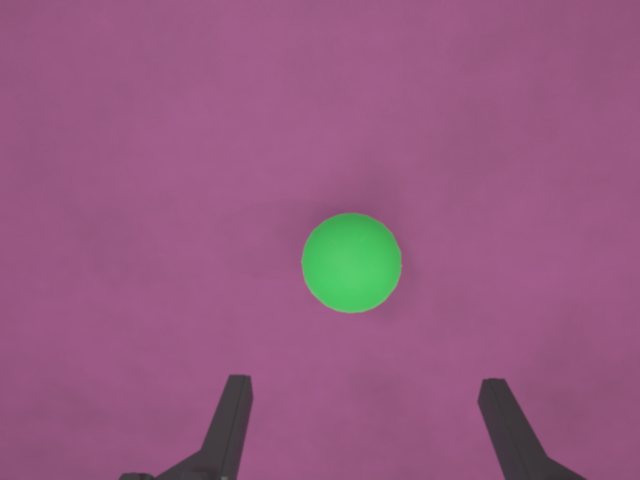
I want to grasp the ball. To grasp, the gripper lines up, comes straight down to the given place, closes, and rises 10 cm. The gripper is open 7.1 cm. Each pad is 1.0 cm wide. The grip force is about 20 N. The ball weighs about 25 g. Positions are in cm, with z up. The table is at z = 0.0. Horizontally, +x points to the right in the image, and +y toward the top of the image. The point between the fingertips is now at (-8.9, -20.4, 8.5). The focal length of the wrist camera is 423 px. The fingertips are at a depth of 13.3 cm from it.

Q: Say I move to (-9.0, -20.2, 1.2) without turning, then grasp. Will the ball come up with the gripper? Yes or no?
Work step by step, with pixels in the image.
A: Open fingertips: (278, 259) and (432, 260)
Their height above the table: 1.2 cm
Way in: clear.
The fingers overlap it by 3.0 cm from their tips.
Width at the pads: 4.2 cm
Once gripped, the pads press on it head-on.
Weight: about 25 g
Center of mass: (351, 262), 0.4 cm horizontally from the middle of where it's gripped
The pads can hold that.
Answer: Yes

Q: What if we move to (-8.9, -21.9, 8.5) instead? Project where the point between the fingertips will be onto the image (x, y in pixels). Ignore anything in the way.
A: (362, 420)

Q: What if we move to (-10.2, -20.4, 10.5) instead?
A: (323, 447)
